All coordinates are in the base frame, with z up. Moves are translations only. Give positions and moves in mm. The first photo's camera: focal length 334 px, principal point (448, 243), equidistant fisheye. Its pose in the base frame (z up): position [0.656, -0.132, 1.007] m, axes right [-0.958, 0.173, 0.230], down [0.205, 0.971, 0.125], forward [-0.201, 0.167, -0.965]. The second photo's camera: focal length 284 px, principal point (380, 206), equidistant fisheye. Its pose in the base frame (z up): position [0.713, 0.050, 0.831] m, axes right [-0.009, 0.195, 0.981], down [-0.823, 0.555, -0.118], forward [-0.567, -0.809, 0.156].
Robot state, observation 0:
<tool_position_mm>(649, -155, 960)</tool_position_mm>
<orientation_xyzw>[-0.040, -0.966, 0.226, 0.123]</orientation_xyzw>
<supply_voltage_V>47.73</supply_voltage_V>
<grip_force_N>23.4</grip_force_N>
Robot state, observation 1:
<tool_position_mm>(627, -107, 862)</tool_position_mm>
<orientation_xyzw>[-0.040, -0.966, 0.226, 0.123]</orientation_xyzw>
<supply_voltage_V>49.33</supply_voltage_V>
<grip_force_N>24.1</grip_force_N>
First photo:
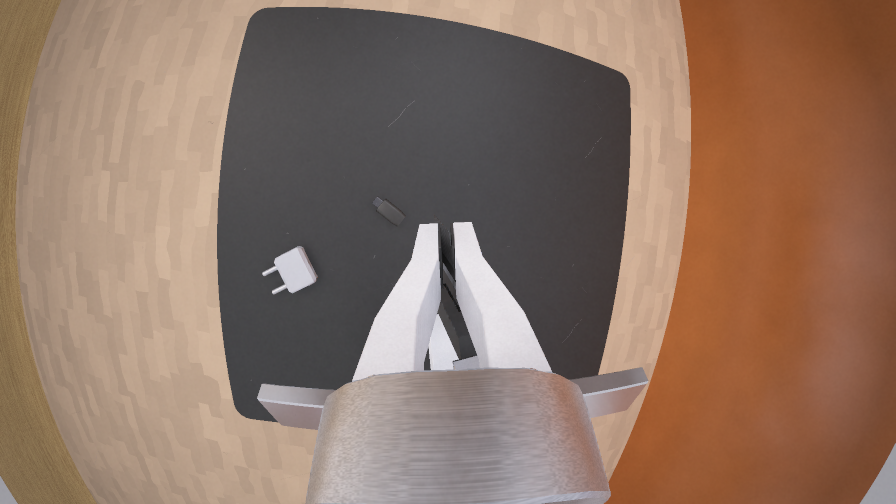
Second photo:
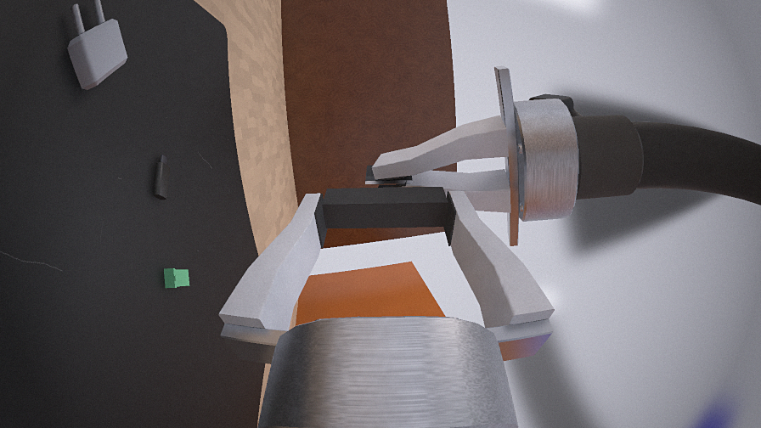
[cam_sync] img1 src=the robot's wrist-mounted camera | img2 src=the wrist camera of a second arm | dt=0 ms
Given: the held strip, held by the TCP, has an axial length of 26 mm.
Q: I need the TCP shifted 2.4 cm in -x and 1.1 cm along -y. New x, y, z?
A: (603, -118, 862)
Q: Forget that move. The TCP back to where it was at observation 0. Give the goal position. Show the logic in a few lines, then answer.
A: Now at (627, -107, 862)
Move by (22, -48, 98)
x: 627 + 22 = 649
y: -107 - 48 = -155
z: 862 + 98 = 960
=> (649, -155, 960)
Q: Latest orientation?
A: [-0.040, -0.966, 0.226, 0.123]
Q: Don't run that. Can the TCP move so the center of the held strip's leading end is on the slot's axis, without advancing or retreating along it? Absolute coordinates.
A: (626, -108, 859)
